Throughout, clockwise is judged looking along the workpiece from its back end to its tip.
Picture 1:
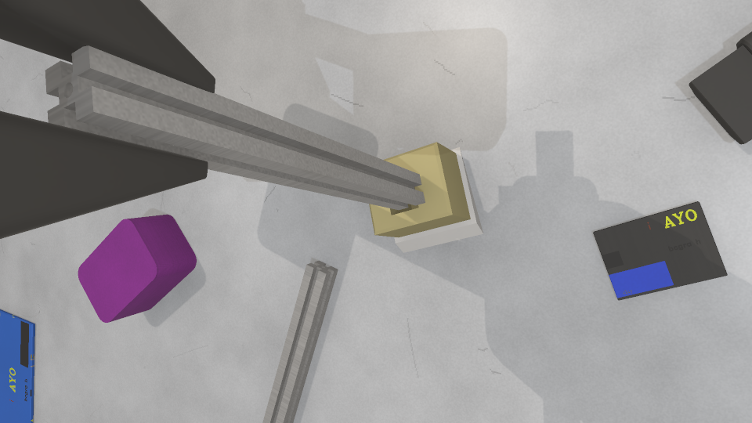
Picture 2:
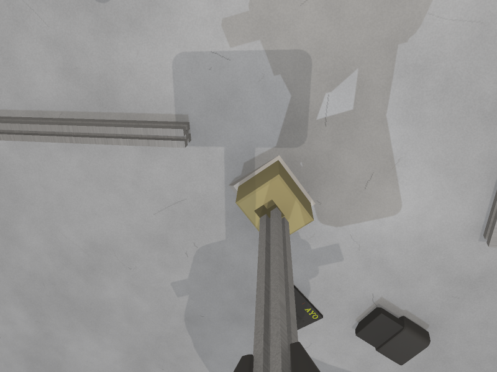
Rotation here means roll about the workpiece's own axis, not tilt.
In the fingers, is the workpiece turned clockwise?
no
